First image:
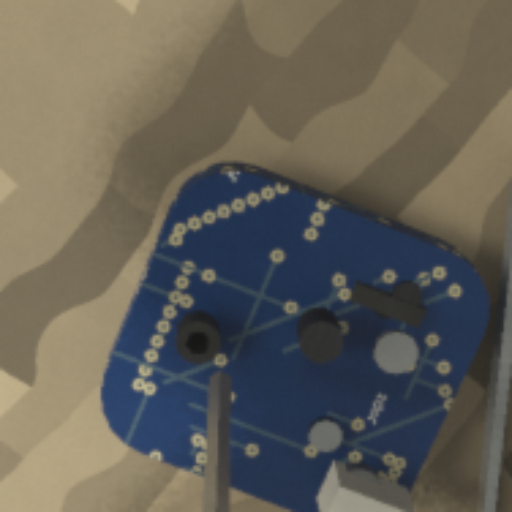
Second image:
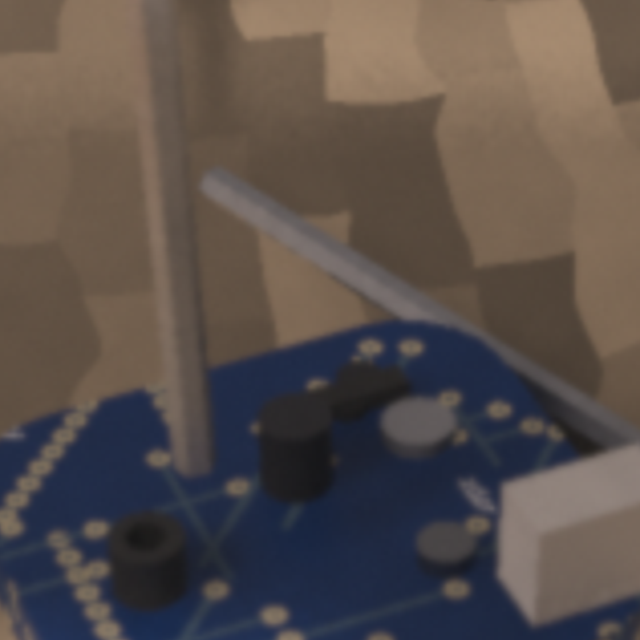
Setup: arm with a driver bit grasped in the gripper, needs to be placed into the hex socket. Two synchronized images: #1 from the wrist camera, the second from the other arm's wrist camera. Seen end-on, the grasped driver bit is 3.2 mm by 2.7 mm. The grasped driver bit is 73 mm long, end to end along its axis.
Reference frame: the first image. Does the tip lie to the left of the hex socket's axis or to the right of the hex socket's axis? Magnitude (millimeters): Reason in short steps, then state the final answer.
Tip at (220, 382), hex socket at (198, 343)
Gap along the axis ≈ 6.7 mm
Pushed straight in, it lands at (219, 364)
Its miss has a component of 21.2 px to the right
Scale that way ≈ 7.59 px/mm
Offset = 21.2 / 7.59 = 2.8 mm
=> Right, 2.8 mm
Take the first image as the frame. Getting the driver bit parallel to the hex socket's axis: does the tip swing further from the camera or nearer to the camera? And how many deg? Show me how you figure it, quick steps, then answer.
If it were straight, the driver bit would be seen about 20° from end-on
It's seen about 20° from end-on
Its back end leans 20 - 20 = 0°
=> 0°
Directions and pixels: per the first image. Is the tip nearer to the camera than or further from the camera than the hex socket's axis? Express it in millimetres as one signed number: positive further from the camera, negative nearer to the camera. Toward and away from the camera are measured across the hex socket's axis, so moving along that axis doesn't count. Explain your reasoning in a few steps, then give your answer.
The first image: tip at (220, 382), hex socket at (198, 343)
The second image: tip at (195, 465), hex socket at (145, 536)
Let g be the gap along the axis, d the offset away from the first image's camera, and s the offset to the right in the first image
s ≈ 2.8 mm
In the first image it looks 4.9 mm out along the axis: 0.32 g + 0.95 d - 0.02 s = 4.9
In the second image it looks 4.8 mm out along the axis: 0.76 g - 0.5 d + 0.41 s = 4.8
Solving: g = 6.7 mm, d = 2.9 mm
=> 2.9
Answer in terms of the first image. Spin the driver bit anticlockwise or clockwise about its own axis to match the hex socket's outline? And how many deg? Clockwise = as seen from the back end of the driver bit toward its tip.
Can't tell exactly from this view: somewhere between 32° clockwise and 4° clockwise. I'd look again from closer, or from another side.
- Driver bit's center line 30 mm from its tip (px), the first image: (217, 476)
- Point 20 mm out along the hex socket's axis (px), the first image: (197, 397)
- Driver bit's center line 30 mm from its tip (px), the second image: (160, 100)
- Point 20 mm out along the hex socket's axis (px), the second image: (125, 314)
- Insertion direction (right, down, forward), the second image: [0.08, 0.67, 0.74]
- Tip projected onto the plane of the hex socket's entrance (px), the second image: (200, 536)
